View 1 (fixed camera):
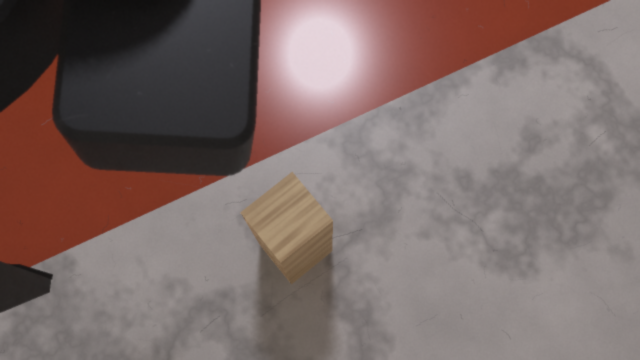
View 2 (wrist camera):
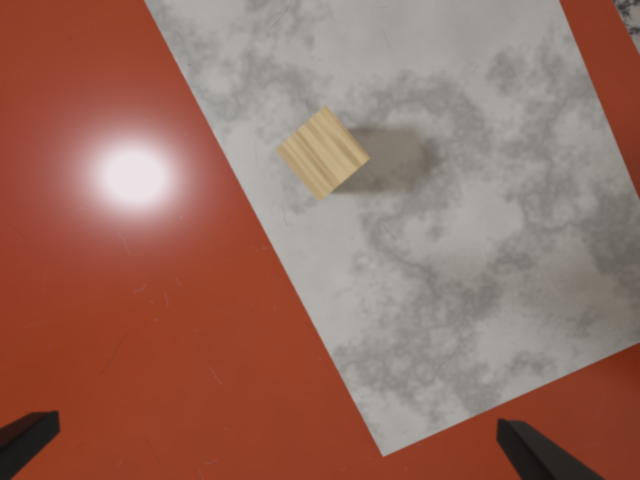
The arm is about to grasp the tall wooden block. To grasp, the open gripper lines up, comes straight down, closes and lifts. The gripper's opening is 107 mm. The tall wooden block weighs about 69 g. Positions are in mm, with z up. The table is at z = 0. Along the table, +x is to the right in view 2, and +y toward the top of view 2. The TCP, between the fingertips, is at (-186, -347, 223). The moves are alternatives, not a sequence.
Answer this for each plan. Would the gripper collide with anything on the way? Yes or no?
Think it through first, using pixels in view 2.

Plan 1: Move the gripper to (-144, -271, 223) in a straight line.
Path of the gripper's tip: (276, 424) to (463, 102)
Height above the table: 223 mm to 223 mm
Nothing is in the way.
Answer: No

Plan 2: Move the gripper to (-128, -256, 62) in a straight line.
Path of the gripper's tip: (276, 424) to (406, 122)
Height above the table: 223 mm to 62 mm
After 144 mm, a finger hits the tall wooden block at (279, 154).
Answer: Yes

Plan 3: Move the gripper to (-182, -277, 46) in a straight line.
Path of the gripper's tip: (276, 424) to (314, 160)
Height above the table: 223 mm to 46 mm
Nothing is in the way.
Answer: No
